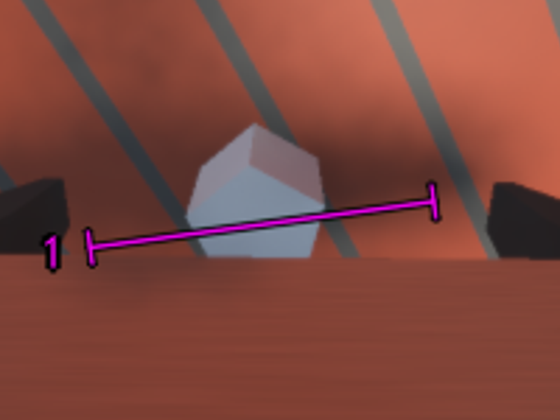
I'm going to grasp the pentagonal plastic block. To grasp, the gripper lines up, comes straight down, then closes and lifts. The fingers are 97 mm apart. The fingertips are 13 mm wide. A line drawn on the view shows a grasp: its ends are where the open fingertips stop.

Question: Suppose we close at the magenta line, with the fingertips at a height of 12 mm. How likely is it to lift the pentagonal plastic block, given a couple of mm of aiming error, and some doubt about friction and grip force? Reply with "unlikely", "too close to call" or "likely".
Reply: likely
